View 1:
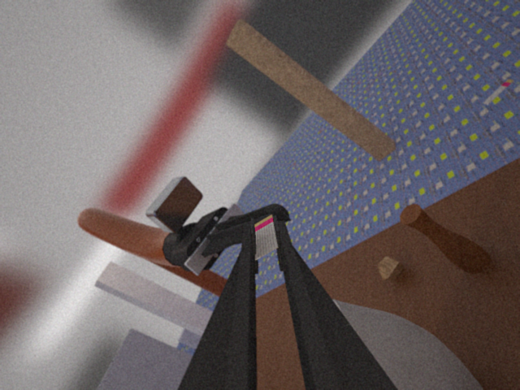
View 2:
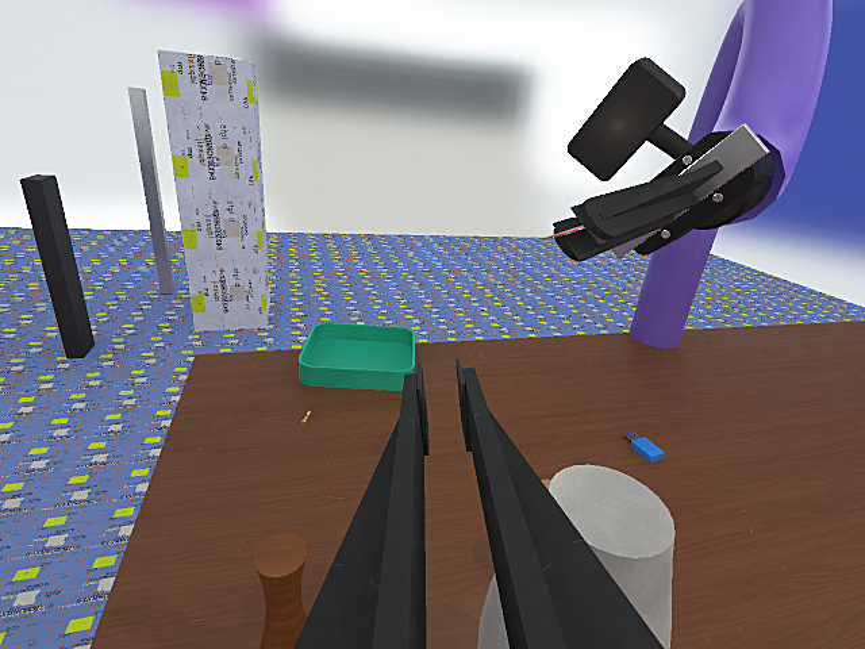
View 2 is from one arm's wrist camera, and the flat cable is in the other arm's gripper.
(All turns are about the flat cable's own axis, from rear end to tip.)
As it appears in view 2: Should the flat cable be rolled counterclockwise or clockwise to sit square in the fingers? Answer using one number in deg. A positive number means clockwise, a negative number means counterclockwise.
-26.0
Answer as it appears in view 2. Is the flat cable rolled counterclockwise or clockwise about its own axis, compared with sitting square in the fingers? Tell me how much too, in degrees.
clockwise, 26.0 deg
